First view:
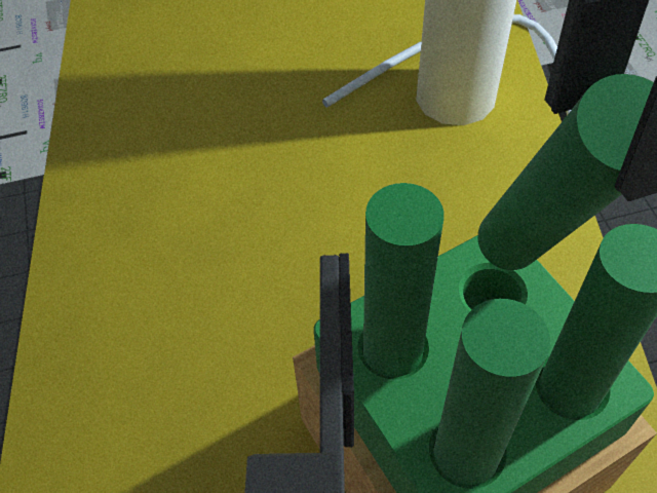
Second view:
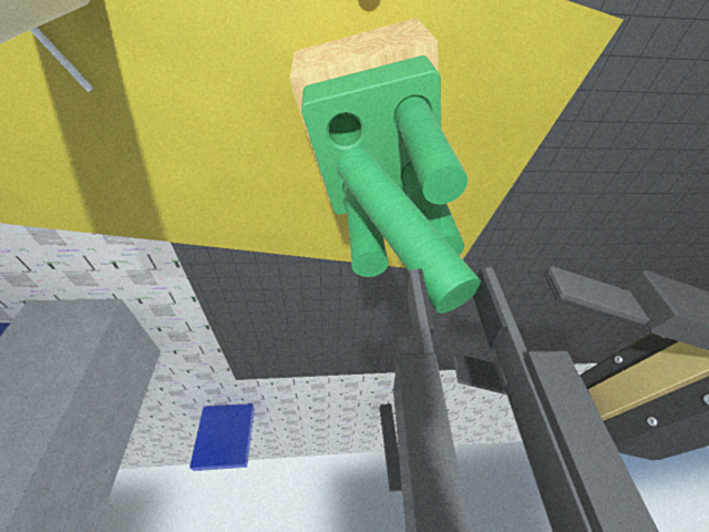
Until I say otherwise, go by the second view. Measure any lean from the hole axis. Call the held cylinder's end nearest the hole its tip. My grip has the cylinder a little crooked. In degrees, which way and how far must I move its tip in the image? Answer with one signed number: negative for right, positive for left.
-20°

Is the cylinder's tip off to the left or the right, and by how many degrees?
The left, 20°

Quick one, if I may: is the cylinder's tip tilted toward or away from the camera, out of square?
Toward

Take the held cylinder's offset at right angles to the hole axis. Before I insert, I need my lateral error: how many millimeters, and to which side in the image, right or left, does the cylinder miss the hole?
2.8 mm, right

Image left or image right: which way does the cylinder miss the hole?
Image right

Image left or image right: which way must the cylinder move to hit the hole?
Image left

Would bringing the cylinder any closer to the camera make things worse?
No
